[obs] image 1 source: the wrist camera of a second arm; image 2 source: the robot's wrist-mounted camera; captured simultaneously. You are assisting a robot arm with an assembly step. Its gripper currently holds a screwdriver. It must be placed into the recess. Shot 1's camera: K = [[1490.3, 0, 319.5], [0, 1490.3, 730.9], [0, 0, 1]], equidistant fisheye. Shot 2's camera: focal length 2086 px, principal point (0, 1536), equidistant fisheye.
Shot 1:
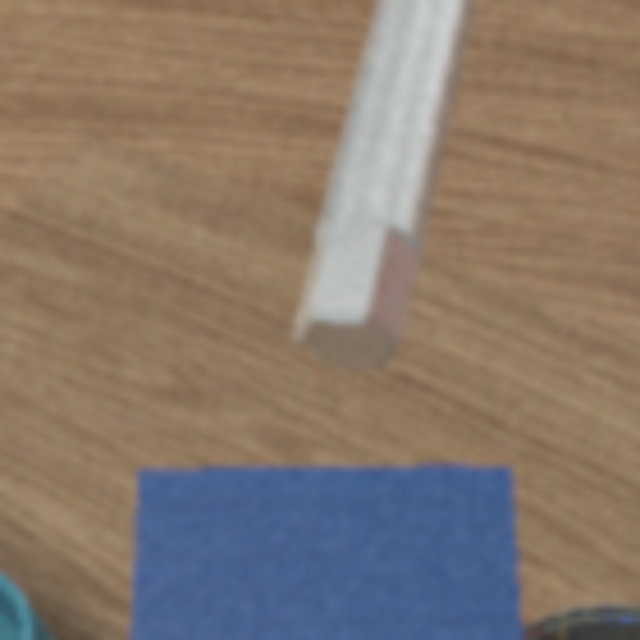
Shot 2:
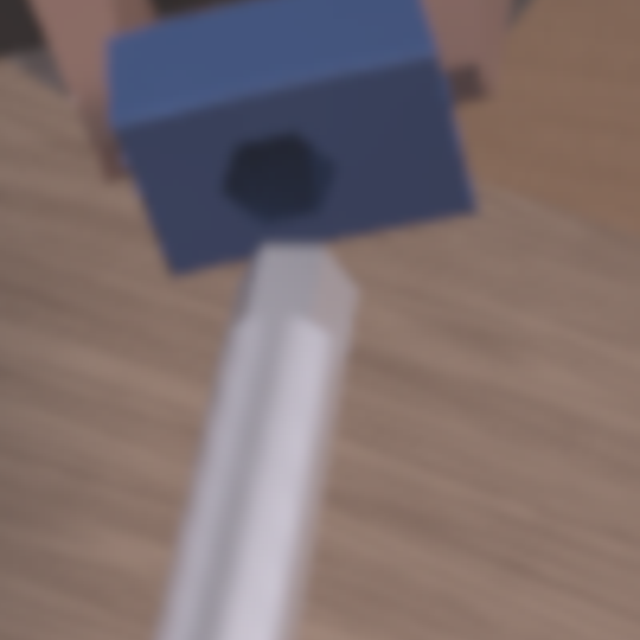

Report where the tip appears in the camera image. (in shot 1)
(345, 345)

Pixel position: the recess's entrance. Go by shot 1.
(350, 517)

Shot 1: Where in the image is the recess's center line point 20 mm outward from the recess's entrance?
(346, 299)

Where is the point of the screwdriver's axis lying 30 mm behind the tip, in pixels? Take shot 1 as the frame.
(408, 80)

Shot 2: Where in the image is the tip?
(298, 282)

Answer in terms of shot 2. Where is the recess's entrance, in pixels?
(278, 179)

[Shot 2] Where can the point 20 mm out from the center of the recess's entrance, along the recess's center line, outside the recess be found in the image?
(299, 312)

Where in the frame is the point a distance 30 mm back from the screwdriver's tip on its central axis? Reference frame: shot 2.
(244, 544)

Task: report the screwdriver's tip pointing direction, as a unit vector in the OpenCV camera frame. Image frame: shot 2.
[0.20, -0.94, 0.28]

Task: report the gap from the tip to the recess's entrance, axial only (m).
0.0156 m

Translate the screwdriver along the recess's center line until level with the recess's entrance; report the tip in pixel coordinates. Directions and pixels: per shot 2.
(281, 180)

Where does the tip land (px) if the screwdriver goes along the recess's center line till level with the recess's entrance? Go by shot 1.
(347, 518)

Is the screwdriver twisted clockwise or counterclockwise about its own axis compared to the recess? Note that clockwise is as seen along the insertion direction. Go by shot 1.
Clockwise

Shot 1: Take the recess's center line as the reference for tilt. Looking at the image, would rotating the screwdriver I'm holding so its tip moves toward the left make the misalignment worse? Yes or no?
Yes

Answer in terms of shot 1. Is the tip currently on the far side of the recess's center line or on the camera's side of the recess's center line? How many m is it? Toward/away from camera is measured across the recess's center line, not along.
Far side, 0.0002 m

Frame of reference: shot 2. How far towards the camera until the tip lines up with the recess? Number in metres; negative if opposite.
+0.0002

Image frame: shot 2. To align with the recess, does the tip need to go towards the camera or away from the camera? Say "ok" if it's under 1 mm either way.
ok
